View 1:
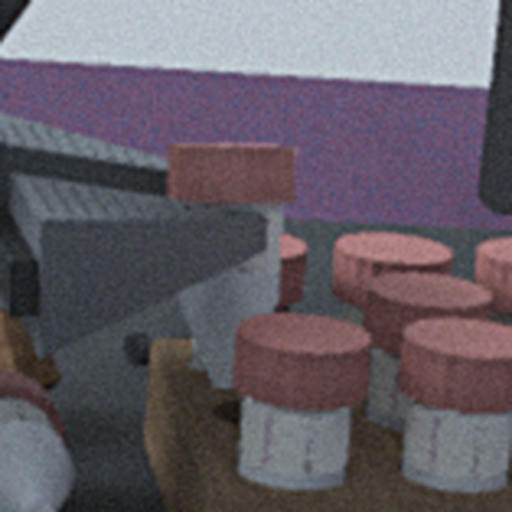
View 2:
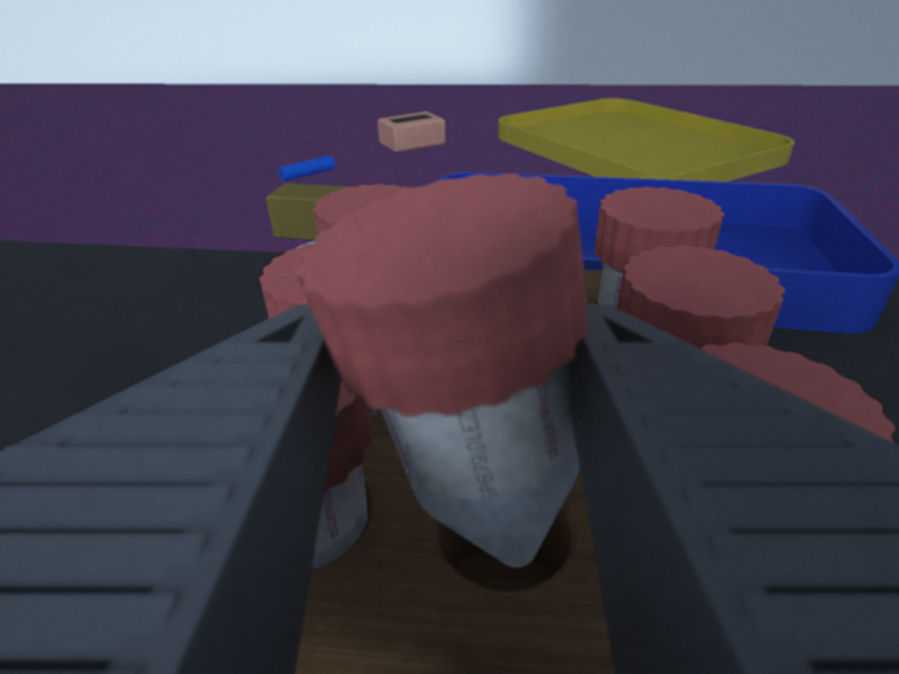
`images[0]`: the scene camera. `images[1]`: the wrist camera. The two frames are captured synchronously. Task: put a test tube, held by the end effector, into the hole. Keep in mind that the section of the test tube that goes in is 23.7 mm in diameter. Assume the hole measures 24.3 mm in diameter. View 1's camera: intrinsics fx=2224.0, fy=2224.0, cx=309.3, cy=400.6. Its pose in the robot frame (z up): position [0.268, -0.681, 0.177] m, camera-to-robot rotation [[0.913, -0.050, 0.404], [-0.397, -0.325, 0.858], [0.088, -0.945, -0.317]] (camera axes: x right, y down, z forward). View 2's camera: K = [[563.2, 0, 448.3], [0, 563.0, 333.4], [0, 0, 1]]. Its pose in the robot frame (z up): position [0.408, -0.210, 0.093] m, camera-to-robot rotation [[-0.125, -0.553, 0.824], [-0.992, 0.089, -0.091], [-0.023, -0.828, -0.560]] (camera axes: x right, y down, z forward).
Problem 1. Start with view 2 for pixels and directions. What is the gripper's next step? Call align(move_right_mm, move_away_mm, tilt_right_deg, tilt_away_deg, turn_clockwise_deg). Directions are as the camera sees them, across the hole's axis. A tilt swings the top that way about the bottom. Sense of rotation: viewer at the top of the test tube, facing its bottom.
align(-2.5, 9.7, 11, 2, 0)
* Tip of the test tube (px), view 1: (226, 387)
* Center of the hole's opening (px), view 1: (263, 412)
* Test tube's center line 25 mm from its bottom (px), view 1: (228, 280)
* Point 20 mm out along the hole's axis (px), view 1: (270, 331)
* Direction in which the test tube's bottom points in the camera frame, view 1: [-0.03, 0.99, 0.13]
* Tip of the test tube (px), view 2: (517, 550)
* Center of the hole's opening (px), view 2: (503, 525)
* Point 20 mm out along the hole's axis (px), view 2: (507, 445)
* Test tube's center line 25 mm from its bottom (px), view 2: (488, 439)
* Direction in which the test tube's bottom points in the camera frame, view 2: [0.22, 0.81, 0.55]
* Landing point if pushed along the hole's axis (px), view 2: (515, 575)
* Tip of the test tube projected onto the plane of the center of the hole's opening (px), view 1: (224, 414)
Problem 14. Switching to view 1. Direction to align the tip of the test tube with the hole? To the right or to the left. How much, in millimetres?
9 mm right
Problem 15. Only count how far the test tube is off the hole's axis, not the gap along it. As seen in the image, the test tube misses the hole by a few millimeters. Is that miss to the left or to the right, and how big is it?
To the left, 9 mm
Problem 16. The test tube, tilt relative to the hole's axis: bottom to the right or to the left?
Right
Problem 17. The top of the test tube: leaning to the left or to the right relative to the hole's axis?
Left
